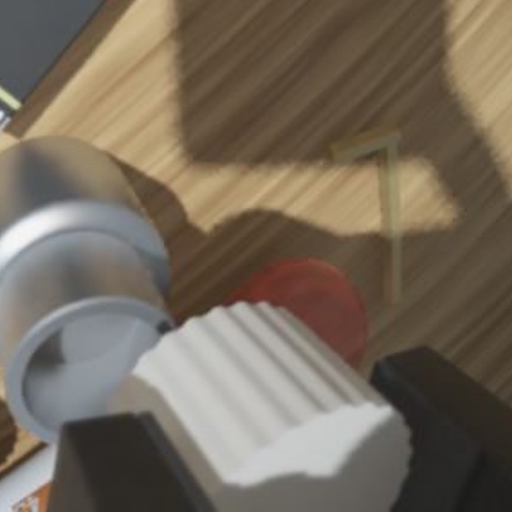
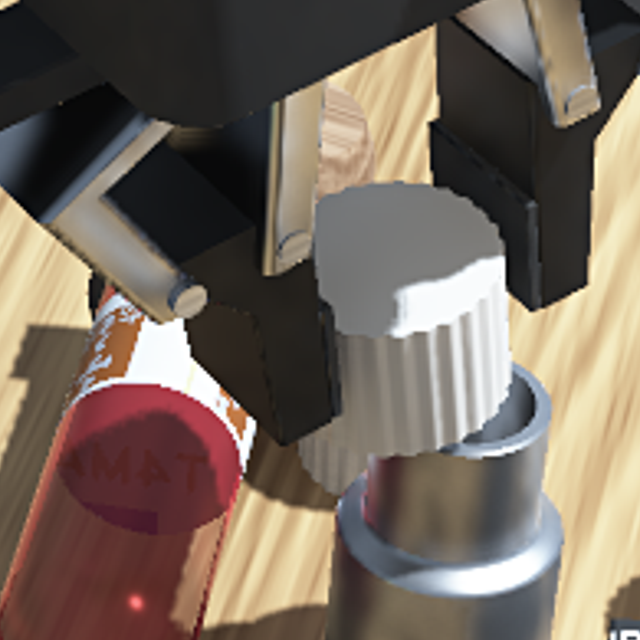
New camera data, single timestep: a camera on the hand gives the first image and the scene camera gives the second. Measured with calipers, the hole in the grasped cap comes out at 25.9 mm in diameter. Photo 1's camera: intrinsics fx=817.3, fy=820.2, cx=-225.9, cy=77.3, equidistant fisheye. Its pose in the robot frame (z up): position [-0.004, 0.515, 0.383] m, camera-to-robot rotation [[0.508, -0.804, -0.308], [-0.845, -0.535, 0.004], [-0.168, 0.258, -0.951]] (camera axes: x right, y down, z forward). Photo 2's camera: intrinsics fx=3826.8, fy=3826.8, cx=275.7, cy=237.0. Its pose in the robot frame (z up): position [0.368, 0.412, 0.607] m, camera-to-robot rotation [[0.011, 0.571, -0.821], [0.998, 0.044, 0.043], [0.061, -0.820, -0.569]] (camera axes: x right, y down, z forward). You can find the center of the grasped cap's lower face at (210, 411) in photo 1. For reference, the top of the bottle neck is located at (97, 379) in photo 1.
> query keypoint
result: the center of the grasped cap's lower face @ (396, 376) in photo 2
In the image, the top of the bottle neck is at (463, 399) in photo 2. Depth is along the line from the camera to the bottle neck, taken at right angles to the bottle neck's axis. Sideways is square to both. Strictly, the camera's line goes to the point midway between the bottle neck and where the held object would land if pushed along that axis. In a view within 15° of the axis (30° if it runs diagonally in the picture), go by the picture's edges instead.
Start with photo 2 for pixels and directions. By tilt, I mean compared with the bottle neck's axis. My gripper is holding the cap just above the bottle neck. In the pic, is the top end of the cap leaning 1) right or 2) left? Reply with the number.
2
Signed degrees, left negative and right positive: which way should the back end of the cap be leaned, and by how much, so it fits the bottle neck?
+7°
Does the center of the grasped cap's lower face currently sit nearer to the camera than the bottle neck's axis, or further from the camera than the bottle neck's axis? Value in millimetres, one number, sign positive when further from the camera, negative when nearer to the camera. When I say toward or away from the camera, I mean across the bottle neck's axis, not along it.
-8.9
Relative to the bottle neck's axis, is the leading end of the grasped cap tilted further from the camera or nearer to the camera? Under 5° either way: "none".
further
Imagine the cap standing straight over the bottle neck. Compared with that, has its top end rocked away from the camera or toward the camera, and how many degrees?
Toward the camera, 8 degrees.
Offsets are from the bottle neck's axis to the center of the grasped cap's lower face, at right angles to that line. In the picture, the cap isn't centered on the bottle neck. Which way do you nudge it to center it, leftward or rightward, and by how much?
Rightward, 9.2 mm
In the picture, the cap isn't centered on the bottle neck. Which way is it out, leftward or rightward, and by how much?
Leftward, 9.2 mm
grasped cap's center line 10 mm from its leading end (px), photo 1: (248, 461)
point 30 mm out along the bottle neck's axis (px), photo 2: (484, 215)
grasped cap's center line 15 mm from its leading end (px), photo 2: (389, 292)
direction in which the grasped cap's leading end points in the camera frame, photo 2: [0.08, 0.75, 0.66]
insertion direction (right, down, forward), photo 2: [-0.06, 0.82, 0.57]
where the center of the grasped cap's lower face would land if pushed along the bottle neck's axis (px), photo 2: (391, 431)
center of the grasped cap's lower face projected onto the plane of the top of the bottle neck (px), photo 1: (191, 369)
